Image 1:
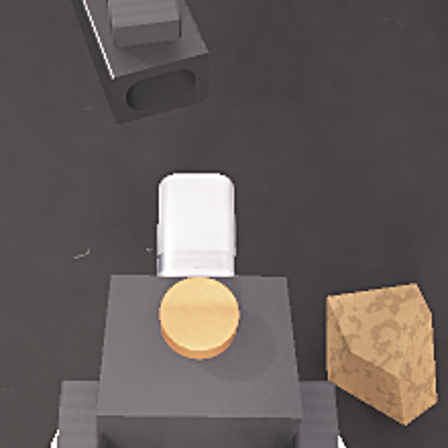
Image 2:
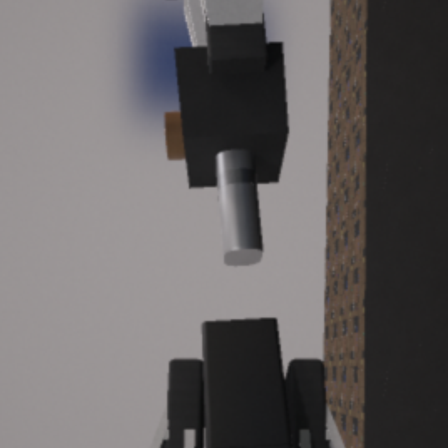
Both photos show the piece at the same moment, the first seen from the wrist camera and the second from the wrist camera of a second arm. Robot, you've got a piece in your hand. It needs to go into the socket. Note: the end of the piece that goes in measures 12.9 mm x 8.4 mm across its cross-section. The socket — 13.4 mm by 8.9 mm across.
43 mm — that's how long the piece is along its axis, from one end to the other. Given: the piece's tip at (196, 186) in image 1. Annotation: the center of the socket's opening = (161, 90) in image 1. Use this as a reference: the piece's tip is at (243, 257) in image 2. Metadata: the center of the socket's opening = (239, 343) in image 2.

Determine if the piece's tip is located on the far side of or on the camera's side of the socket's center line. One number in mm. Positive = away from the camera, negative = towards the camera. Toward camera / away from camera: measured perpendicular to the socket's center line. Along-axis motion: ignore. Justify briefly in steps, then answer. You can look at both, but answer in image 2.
Image 2: tip at (243, 257), socket at (239, 343)
Image 1: tip at (196, 186), socket at (161, 90)
Let g be the gap along the axis, d the offset away from image 2's camera, and s the offset to the right in image 2
s ≈ 2.1 mm
In image 2 it looks 17.8 mm out along the axis: 0.88 g - 0.47 d = 17.8
In image 1 it looks -0.7 mm across the axis (right is positive): 0.96 d - 0.27 s = -0.7
Solving: g = 20.2 mm, d = -0.1 mm
Answer: -0.1

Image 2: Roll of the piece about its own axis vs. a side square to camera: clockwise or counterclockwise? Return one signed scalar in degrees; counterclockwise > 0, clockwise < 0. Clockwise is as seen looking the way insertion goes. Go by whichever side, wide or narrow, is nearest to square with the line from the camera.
3

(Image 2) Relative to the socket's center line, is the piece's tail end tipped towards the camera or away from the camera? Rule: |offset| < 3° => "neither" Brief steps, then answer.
Tip at (243, 257)
30 mm back along its center line: (232, 131)
If it were straight, that would be at (234, 157)
The difference has a component of 30.8 px towards the camera
At about 3.11 px/mm, that's 30.8 / 3.11 = 9.9 mm
Its tail end leans asin(9.9 / 30) = 19° that way, so its tip points away from the camera
Answer: towards

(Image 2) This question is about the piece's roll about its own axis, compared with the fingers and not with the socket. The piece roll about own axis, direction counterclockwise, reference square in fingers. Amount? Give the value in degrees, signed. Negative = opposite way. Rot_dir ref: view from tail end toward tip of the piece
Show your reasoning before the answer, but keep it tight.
Across its tip, its midline runs from (224, 259) to (261, 256)
Square in the fingers, that would run from (224, 259) to (261, 256)
So it's rolled about 0°
Answer: 0
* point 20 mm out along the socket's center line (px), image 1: (197, 178)
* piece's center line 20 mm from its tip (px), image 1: (196, 291)
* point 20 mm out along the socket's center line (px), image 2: (233, 259)
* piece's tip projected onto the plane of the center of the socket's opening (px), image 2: (250, 342)
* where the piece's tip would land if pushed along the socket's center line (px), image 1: (160, 97)
